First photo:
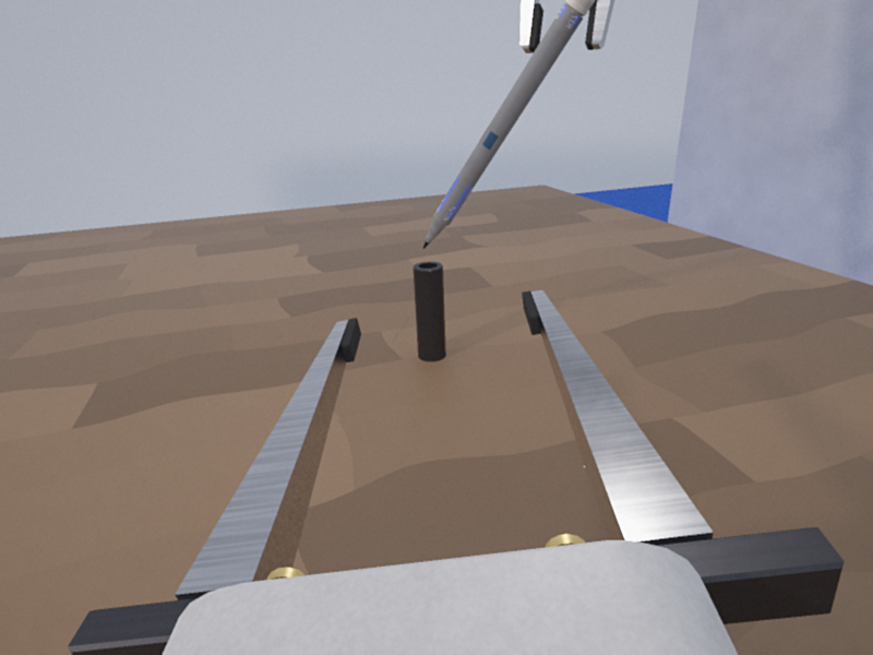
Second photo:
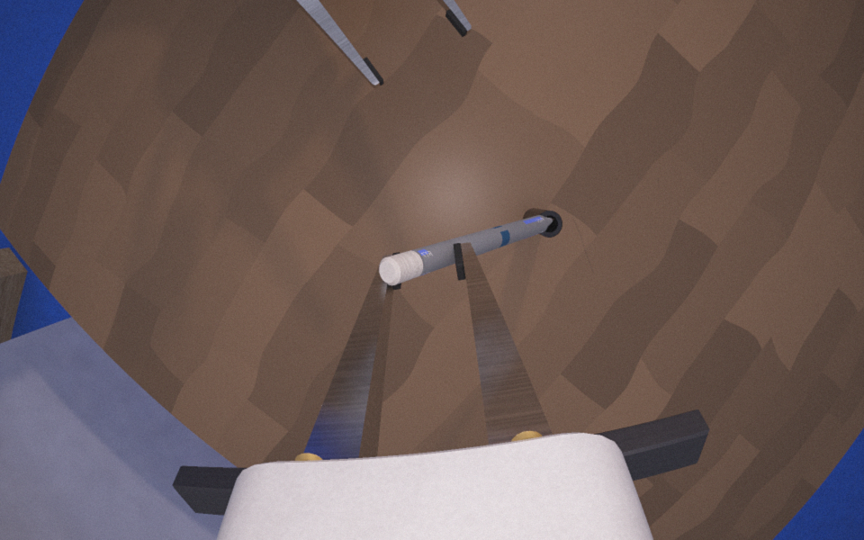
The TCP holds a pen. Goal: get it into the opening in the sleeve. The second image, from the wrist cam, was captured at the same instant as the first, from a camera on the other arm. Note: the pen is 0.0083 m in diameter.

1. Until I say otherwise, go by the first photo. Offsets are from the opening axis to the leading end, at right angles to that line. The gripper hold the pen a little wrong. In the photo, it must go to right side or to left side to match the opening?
Right side
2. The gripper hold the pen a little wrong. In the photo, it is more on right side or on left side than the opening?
Left side
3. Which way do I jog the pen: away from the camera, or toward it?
away
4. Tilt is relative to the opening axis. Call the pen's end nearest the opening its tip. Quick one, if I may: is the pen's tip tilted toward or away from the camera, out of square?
Away
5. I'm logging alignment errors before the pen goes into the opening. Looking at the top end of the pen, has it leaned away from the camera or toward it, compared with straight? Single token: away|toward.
toward
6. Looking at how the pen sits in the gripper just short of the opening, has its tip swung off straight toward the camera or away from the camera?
Its tip has swung 18° away from the camera.
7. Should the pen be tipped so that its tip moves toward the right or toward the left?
Its tip should move toward the right.
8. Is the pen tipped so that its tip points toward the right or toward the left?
Its tip points toward the left.
